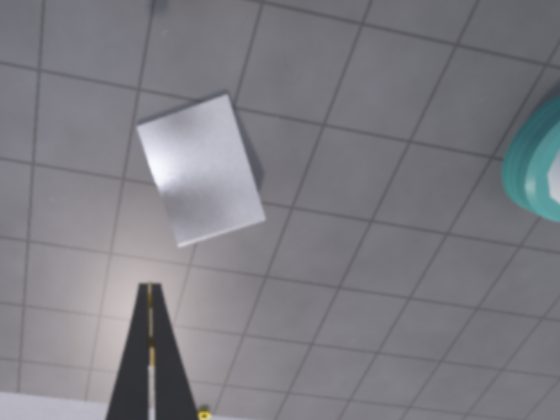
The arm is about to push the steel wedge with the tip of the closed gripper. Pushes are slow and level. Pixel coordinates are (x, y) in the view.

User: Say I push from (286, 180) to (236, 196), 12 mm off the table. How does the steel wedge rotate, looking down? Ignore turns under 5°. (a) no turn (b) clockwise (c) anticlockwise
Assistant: b
